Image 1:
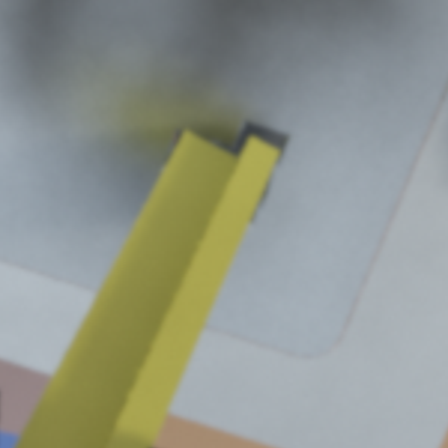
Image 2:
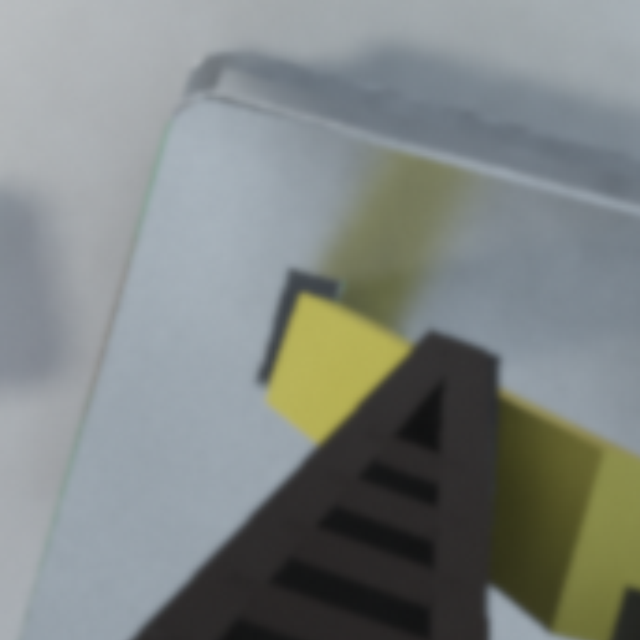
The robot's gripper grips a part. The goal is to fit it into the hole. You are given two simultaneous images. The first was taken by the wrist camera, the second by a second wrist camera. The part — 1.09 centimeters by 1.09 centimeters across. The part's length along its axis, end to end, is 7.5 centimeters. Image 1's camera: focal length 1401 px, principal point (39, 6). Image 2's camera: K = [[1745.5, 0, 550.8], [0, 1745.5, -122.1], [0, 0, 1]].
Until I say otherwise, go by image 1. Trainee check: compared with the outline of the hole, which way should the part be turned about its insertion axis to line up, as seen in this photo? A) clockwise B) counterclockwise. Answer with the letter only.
B
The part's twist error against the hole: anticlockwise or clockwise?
The twist error is clockwise.
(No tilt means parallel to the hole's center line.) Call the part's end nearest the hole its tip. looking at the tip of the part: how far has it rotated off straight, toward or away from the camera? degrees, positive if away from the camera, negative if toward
-12°
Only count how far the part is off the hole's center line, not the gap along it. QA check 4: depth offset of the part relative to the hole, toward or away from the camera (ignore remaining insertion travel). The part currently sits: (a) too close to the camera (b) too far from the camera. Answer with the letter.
a
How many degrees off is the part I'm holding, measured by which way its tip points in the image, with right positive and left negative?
18°
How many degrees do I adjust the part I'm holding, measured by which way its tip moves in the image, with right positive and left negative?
-18°
